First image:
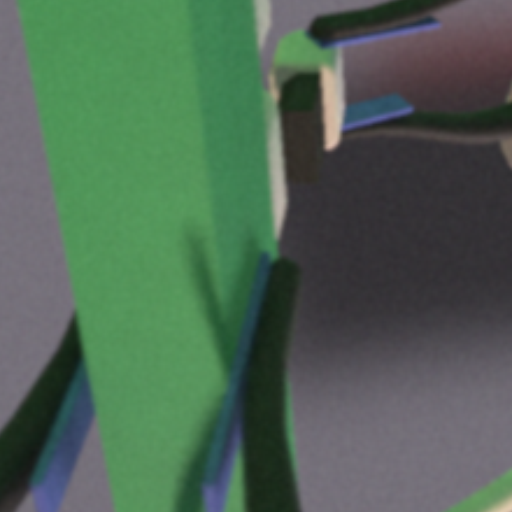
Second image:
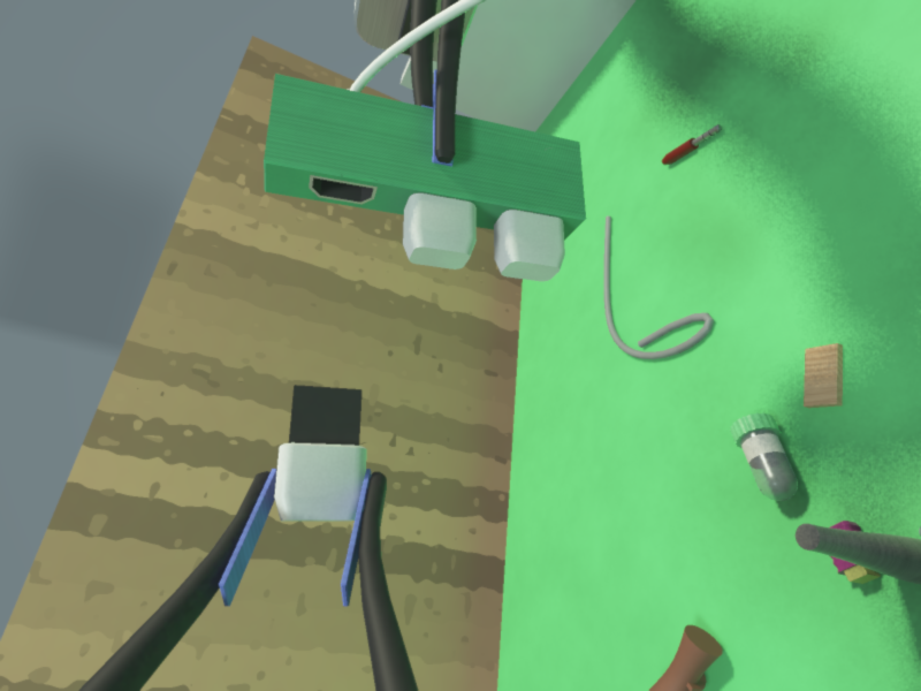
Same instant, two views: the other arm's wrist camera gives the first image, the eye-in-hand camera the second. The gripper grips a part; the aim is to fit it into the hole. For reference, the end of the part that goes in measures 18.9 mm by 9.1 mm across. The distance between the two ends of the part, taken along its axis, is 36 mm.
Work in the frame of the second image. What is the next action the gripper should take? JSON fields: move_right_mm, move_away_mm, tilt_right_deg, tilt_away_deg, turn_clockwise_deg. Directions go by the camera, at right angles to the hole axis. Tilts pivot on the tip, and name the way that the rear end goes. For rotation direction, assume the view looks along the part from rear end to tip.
{"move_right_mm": -0.1, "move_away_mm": 0.0, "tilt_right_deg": 0, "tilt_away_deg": 0, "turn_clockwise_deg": 0}
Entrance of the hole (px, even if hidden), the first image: [238, 381]
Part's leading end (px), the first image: [294, 148]
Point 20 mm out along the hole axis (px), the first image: [258, 297]
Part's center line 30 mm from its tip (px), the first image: [311, 78]
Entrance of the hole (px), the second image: [342, 191]
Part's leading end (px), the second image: [327, 390]
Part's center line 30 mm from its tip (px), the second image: [319, 497]
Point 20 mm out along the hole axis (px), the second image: [338, 245]
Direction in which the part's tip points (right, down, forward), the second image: [-0.01, -0.95, 0.32]
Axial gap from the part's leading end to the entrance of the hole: 67.5 mm
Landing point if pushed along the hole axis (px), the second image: [342, 191]
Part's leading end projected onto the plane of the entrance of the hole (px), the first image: [238, 381]
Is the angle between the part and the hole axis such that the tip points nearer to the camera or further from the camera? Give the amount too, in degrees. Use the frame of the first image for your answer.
0°
